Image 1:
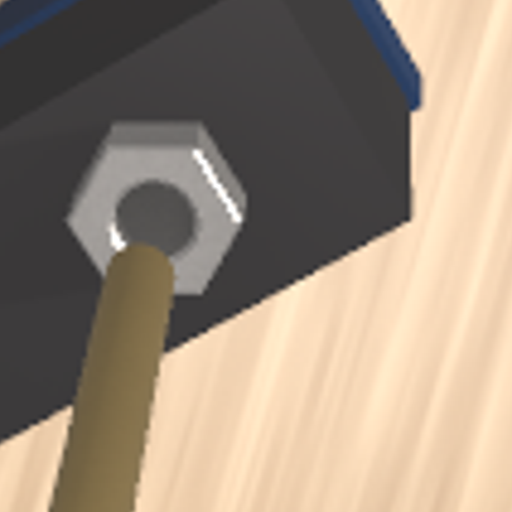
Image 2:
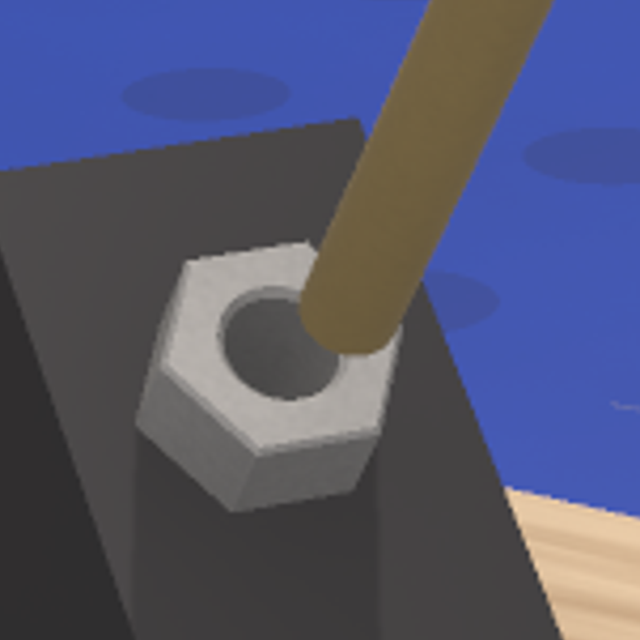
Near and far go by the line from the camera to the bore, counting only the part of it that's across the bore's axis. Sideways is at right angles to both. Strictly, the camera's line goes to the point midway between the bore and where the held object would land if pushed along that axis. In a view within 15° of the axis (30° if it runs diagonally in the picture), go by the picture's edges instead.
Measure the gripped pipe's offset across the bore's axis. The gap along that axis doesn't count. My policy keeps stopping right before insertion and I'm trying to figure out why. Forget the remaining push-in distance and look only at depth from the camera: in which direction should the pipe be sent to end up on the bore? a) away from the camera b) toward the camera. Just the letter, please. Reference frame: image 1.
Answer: b
